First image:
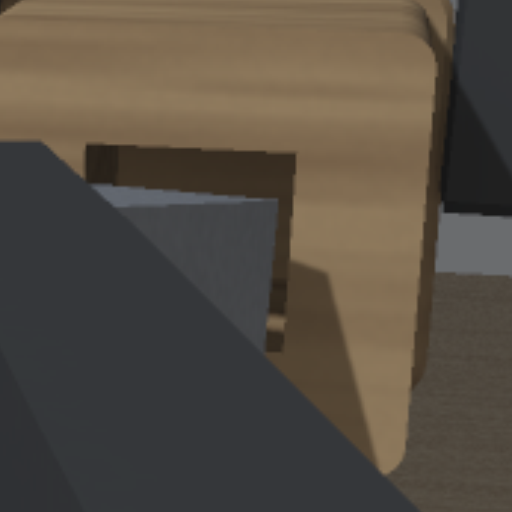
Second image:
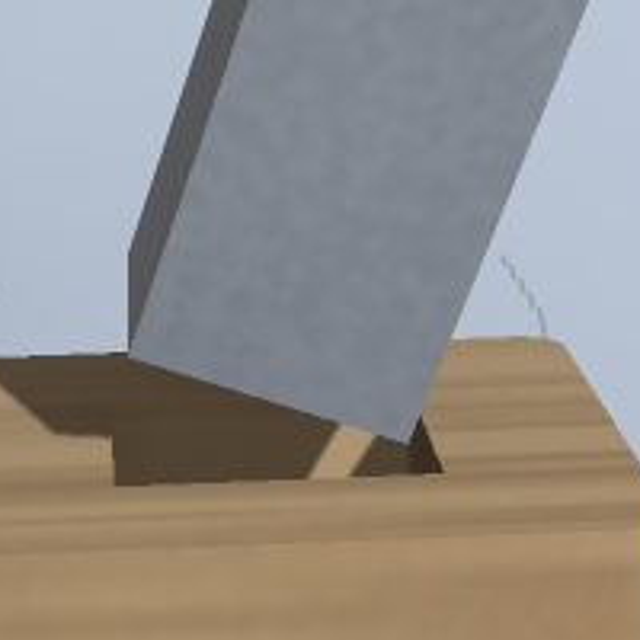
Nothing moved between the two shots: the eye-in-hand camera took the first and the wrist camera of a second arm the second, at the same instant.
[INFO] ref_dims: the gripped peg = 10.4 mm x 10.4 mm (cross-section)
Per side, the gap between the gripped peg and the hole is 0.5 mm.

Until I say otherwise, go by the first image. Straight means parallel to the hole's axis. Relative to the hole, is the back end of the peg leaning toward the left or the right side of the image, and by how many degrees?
Toward the left side, 20 degrees
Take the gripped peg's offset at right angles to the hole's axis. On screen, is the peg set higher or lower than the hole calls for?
lower
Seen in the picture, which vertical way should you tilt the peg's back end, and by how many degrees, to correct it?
Down, 7°
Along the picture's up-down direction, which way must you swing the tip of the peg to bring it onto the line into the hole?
Upward
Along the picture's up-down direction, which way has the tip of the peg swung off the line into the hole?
Downward
